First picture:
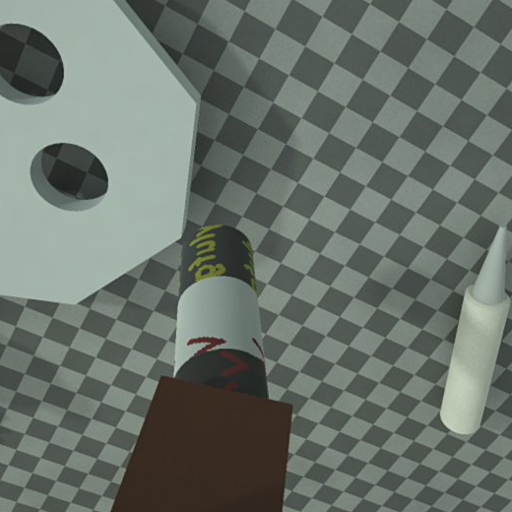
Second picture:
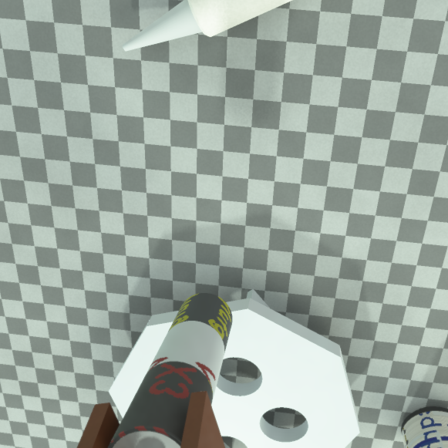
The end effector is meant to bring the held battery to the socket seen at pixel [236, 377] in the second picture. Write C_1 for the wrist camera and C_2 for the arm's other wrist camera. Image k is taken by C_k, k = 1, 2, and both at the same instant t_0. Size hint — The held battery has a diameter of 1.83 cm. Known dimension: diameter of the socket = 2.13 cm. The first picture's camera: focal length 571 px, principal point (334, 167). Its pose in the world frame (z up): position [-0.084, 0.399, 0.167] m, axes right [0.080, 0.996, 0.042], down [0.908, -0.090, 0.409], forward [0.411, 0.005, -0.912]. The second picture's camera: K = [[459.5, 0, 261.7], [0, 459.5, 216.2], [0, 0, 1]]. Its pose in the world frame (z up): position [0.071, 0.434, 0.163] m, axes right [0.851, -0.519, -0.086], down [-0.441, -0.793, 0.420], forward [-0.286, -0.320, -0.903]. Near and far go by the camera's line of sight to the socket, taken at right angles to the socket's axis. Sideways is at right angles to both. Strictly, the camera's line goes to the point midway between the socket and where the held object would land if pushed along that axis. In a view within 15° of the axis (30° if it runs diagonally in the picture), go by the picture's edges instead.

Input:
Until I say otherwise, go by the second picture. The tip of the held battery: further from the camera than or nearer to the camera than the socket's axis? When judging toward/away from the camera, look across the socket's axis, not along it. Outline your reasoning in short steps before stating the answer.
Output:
The second picture: tip at (205, 317), socket at (236, 377)
The first picture: tip at (217, 252), socket at (69, 178)
Let g be the gap along the axis, d the offset away from the second picture's camera, and s the offset to the right in the second picture
s ≈ -16.4 mm
In the second picture it looks -16.9 mm out along the axis: 0.71 g + 0.71 d + 0.04 s = -16.9
In the first picture it looks 39.8 mm across the axis (right is positive): -1.0 d + 0.1 s = 39.8
Solving: g = 18.6 mm, d = -41.4 mm
Answer: nearer
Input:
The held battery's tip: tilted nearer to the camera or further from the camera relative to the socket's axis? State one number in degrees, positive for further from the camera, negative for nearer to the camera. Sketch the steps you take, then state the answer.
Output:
Tip at (205, 317)
50 mm back along its center line: (168, 416)
If it were straight, that would be at (165, 446)
The difference has a component of 26.7 px nearer to the camera
At about 2.91 px/mm, that's 26.7 / 2.91 = 9.2 mm
Its tail end leans asin(9.2 / 50) = 11° that way, so its tip points further from the camera
Answer: 11
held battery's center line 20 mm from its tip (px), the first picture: (218, 306)
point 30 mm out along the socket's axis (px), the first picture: (20, 233)
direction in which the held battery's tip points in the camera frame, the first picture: [-0.19, -0.50, 0.85]
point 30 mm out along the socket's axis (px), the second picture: (225, 439)
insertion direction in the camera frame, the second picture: [0.09, -0.42, 0.90]
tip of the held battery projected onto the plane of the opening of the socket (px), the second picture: (215, 286)
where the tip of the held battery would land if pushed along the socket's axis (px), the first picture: (226, 217)
